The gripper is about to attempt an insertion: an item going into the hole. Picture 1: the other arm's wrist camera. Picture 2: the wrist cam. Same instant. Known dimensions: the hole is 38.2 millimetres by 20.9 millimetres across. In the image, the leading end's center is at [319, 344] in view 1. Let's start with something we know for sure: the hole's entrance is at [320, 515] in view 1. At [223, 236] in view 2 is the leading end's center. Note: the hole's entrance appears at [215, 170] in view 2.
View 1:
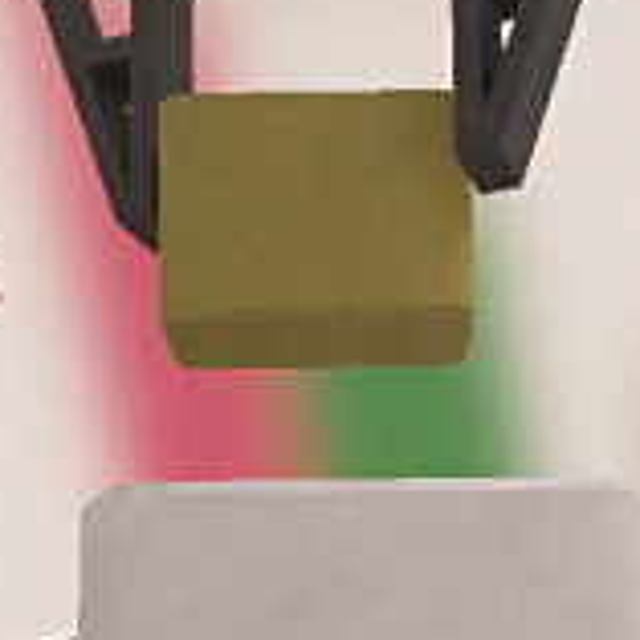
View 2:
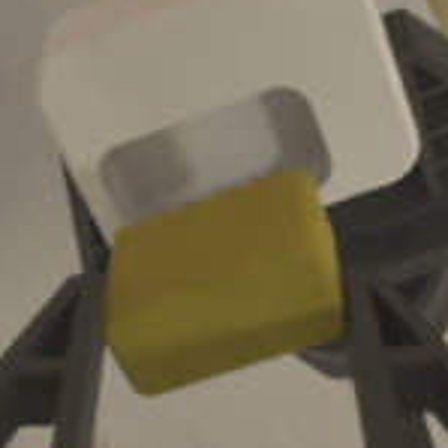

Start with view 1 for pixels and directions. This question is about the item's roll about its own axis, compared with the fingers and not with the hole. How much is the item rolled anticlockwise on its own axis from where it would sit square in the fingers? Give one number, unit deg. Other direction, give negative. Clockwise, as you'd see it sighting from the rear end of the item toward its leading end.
20

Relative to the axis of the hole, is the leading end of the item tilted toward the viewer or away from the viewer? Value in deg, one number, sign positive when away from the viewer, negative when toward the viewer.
0

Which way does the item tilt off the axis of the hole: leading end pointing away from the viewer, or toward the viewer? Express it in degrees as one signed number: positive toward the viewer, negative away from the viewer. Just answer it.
0

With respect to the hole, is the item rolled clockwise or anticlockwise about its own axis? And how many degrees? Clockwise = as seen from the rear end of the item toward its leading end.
0 degrees

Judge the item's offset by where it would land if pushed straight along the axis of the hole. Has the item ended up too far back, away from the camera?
No

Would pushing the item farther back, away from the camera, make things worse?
No
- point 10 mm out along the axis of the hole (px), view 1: [319, 425]
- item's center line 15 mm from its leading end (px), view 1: [317, 213]
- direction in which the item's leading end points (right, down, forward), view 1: [0.02, 0.98, -0.17]
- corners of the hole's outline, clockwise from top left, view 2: [87, 156], [300, 77], [340, 183], [138, 254]
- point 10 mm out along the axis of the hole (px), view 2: [216, 198]
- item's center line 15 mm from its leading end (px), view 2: [224, 289]
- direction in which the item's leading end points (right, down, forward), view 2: [-0.03, -0.55, 0.84]
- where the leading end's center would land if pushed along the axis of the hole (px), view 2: [221, 181]
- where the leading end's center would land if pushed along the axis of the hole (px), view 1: [320, 509]

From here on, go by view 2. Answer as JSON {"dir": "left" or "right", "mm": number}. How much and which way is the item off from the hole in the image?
{"dir": "right", "mm": 1.0}

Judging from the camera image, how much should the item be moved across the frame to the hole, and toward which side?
1.0 mm toward the left
